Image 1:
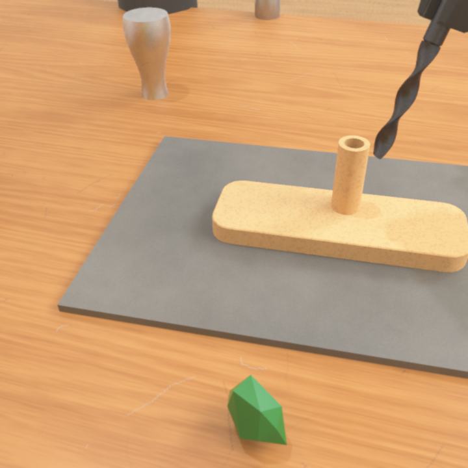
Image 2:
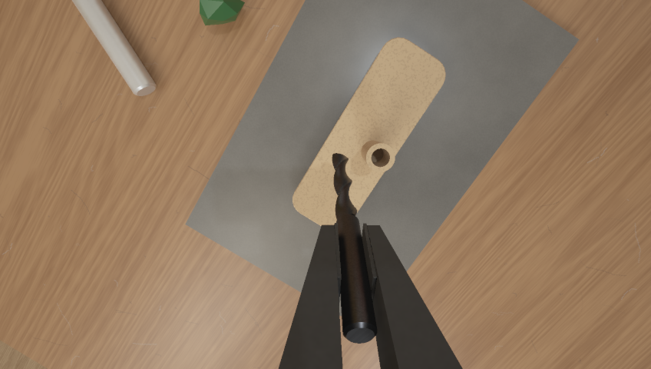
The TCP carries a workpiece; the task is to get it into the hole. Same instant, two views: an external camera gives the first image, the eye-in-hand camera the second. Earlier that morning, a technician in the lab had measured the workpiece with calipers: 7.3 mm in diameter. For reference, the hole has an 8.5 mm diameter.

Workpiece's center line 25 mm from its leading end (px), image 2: [343, 187]
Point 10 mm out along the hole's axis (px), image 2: [383, 160]

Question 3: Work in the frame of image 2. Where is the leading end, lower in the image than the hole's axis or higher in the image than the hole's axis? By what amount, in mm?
1 mm higher
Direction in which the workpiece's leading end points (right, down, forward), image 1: [-0.31, 0.83, 0.47]
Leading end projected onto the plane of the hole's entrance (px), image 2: [340, 156]
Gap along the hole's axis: 5 mm
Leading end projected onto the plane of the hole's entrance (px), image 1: [375, 165]

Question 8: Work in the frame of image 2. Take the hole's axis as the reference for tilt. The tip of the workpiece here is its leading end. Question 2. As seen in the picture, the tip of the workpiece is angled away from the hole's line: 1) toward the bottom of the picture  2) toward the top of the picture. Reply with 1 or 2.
2

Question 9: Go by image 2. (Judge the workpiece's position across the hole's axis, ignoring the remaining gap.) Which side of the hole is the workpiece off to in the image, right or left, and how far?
Left, 19 mm
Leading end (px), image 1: [377, 155]

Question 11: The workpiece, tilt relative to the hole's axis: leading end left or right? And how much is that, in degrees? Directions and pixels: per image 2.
3° left

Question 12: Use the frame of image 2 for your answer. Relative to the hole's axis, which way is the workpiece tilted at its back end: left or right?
Right
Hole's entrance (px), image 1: [354, 143]
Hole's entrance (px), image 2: [380, 157]
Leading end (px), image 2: [340, 157]
